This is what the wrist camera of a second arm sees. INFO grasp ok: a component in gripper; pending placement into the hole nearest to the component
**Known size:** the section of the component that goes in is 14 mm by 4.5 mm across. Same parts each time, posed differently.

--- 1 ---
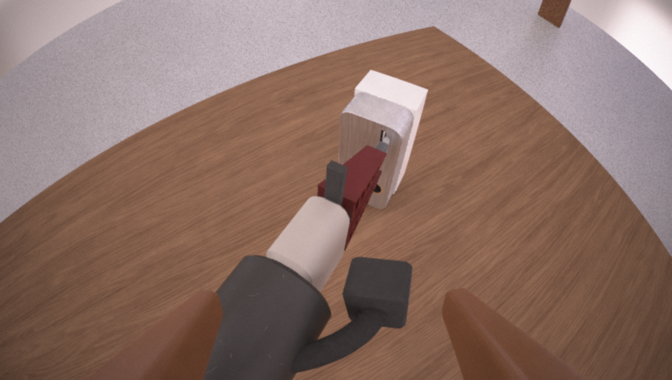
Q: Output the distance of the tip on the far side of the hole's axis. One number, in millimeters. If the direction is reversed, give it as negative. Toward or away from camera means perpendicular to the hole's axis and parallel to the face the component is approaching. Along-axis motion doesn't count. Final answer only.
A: 3.2
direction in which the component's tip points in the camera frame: [0.47, -0.64, 0.61]

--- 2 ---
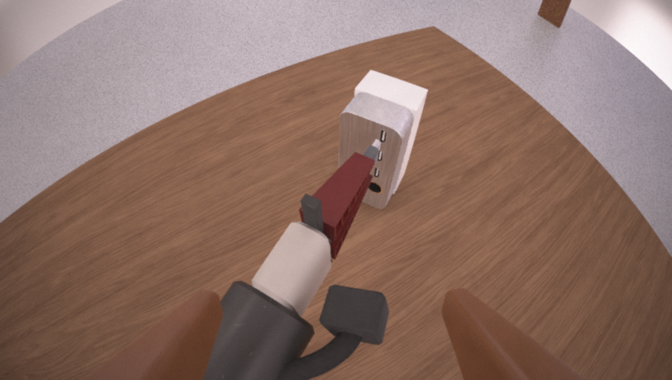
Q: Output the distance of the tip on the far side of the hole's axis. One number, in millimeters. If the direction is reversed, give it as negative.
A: 0.0
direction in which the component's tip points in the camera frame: [0.48, -0.74, 0.48]

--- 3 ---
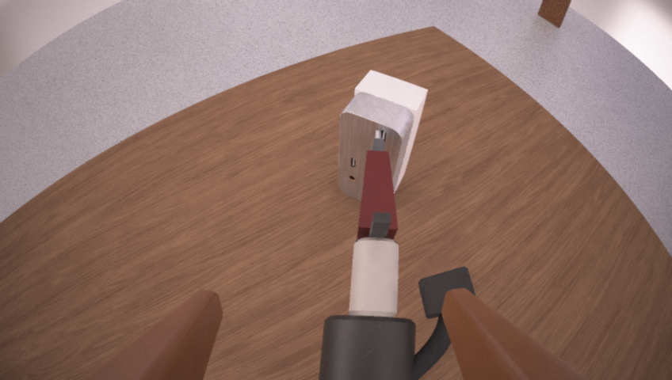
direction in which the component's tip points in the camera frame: [0.08, -0.88, 0.47]

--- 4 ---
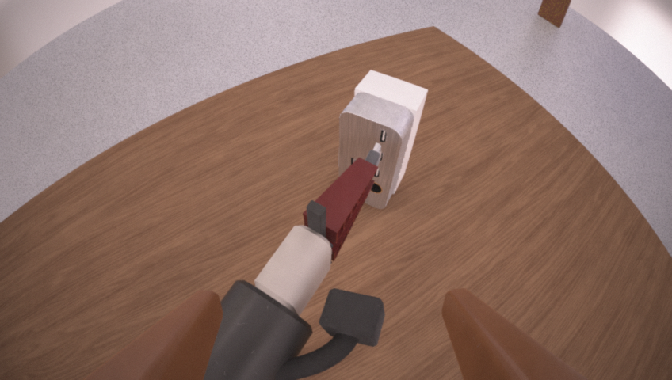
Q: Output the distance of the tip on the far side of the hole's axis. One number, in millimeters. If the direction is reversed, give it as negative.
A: 4.2
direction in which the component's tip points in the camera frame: [0.42, -0.80, 0.43]

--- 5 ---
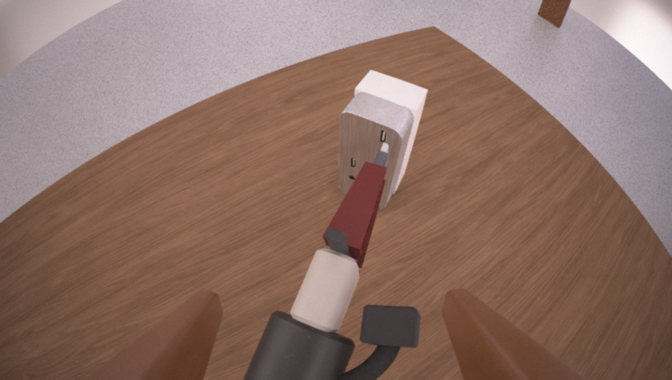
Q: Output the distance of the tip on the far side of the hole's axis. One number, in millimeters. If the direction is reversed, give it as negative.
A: -2.3
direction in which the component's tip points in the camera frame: [0.36, -0.85, 0.39]
